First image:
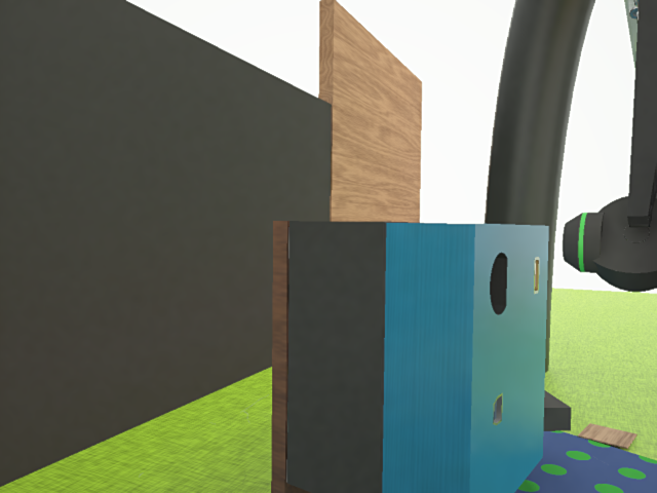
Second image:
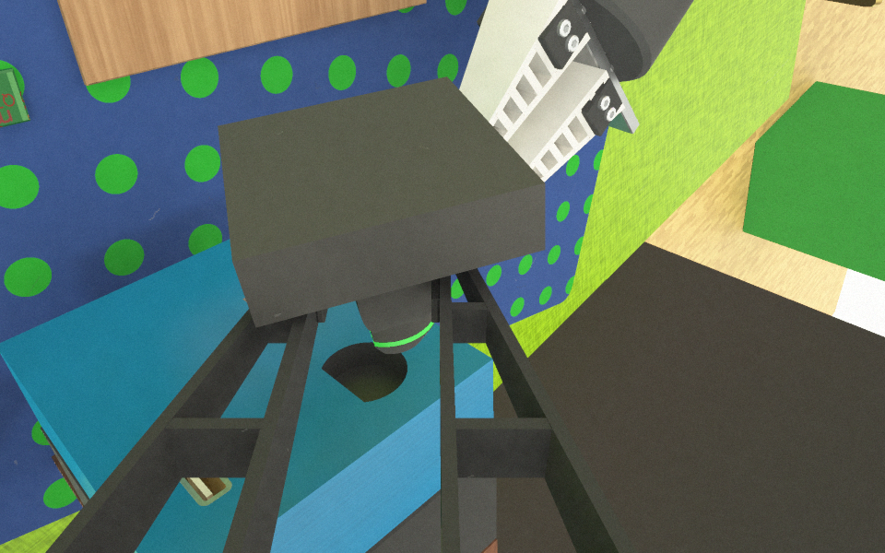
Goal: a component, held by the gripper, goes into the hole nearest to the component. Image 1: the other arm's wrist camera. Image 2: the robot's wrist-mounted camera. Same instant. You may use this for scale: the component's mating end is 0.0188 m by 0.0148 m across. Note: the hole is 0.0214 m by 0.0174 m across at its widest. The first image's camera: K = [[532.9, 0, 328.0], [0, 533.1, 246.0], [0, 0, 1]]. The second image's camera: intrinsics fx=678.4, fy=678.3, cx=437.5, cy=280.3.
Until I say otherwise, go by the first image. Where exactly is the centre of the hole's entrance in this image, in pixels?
(500, 283)

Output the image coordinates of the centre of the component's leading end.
(565, 242)

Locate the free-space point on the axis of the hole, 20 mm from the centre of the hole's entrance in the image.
(563, 288)

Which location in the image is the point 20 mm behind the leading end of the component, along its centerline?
(638, 243)

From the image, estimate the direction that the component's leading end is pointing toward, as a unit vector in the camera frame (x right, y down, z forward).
[-0.84, -0.03, 0.54]

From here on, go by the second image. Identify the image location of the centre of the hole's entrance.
(363, 370)

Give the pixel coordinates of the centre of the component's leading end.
(395, 333)

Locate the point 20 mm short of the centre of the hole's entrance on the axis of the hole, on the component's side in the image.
(353, 305)

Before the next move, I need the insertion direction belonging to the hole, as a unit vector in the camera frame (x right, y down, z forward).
[0.05, 0.81, 0.58]

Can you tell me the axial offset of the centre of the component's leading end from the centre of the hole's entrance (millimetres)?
20.3 mm

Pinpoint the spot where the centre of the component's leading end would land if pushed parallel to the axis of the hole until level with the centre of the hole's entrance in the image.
(402, 401)

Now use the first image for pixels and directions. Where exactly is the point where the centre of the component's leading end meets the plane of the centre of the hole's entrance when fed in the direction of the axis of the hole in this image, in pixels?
(502, 240)

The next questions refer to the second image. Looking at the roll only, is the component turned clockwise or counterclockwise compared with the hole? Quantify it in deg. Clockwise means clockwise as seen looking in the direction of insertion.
clockwise, 27°

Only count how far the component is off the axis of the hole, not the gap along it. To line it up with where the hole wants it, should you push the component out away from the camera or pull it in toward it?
Push out

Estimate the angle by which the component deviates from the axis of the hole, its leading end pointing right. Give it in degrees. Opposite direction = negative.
3

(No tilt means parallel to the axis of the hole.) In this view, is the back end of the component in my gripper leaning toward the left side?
Yes

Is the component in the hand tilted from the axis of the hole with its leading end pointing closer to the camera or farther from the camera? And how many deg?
farther, 2°

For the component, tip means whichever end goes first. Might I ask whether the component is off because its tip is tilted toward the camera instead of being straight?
No

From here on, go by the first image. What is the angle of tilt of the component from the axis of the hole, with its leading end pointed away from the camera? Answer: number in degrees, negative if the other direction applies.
-4

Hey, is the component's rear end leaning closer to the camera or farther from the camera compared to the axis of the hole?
farther
